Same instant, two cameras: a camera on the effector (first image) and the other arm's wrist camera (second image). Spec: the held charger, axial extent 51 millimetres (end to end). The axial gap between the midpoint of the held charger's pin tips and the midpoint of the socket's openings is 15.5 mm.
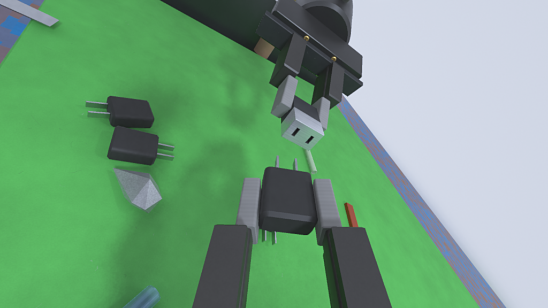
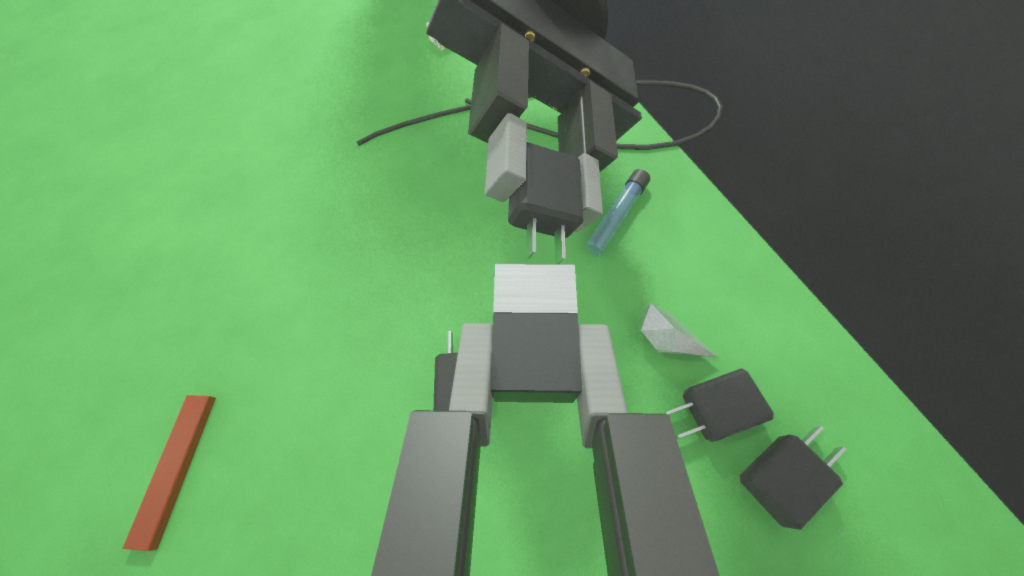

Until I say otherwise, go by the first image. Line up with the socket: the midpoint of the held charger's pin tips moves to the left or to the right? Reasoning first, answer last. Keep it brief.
Tip at (285, 159), socket at (302, 136)
Gap along the axis ≈ 15.5 mm
Pushed straight in, it lands at (285, 146)
Its miss has a component of 18.3 px to the left
Scale that way ≈ 1.35 px/mm
Offset = 18.3 / 1.35 = 13.6 mm
Answer: right
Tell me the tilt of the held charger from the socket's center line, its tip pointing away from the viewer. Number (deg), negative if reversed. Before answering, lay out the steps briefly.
Tip at (285, 159)
50 mm back along its center line: (287, 223)
If it were straight, that would be at (288, 224)
The difference has a component of 0.7 px toward the viewer
At about 1.06 px/mm, that's 0.7 / 1.06 = 0.7 mm
Its rear end leans asin(0.7 / 50) = 1° that way, so its tip points away from the viewer
Answer: 1
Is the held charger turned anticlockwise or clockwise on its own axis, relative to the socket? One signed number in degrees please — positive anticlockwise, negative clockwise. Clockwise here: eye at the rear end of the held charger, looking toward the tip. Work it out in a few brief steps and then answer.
Across its tip, its midline runs from (275, 158) to (295, 161)
Matched to the socket, that would run from (277, 155) to (294, 164)
So it's rolled about 21° anticlockwise
Answer: 21
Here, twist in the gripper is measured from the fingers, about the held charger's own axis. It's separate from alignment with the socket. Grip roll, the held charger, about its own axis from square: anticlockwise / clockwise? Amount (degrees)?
11 degrees clockwise
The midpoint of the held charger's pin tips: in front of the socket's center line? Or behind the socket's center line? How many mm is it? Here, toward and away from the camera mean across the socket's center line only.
7.8 mm behind
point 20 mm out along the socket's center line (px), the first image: (305, 153)
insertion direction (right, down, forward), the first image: [0.02, -0.65, 0.76]
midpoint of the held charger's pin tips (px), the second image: (545, 258)
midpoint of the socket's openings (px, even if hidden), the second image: (533, 276)
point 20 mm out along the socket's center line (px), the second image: (533, 227)
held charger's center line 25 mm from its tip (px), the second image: (545, 207)
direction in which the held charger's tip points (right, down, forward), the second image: [-0.03, 0.90, -0.43]
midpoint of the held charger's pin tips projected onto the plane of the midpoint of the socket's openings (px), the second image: (546, 294)
